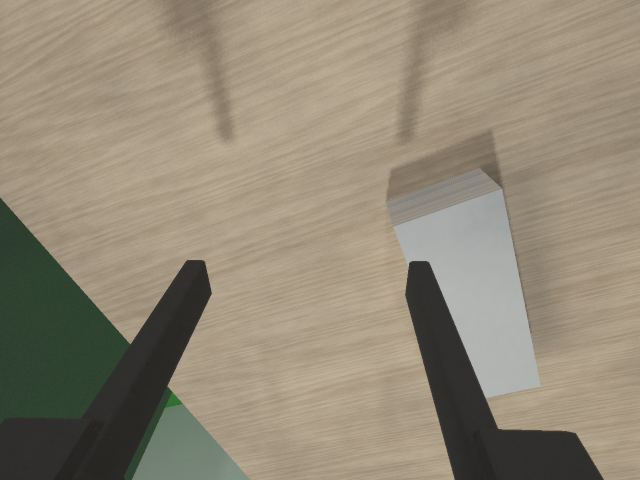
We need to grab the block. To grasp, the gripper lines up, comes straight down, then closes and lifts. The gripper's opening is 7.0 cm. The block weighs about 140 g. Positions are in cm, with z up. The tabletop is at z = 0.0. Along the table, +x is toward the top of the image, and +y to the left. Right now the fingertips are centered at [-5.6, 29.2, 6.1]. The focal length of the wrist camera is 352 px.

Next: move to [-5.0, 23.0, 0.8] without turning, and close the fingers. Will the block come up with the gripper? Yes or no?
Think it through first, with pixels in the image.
Open fingertips: [371, 205] and [522, 204]
Their height above the table: 0.8 cm
Way in: clear.
The fingers overlap it by 1.8 cm from their tips.
Width at the pads: 5.0 cm
Once gripped, the pads press on it about 10° from head-on.
Weight: about 140 g
Center of mass: [468, 299], 5.6 cm horizontally from the middle of where it's gripped
The pads can hold that.
Answer: Yes

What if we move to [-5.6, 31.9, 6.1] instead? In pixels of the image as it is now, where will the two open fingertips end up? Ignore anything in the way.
[133, 276] and [328, 277]
